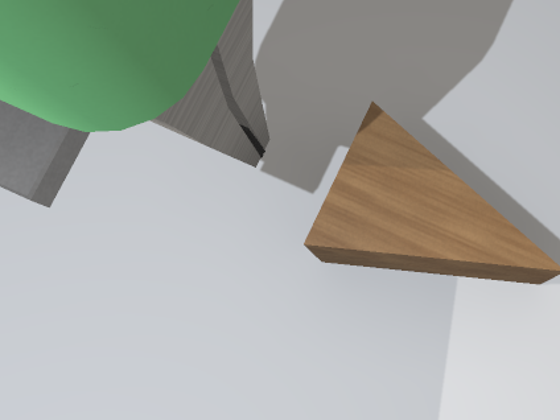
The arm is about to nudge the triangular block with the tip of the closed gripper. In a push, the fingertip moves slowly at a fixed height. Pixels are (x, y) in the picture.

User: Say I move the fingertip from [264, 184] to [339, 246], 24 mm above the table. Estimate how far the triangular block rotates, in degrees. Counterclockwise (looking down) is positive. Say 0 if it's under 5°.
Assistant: 16
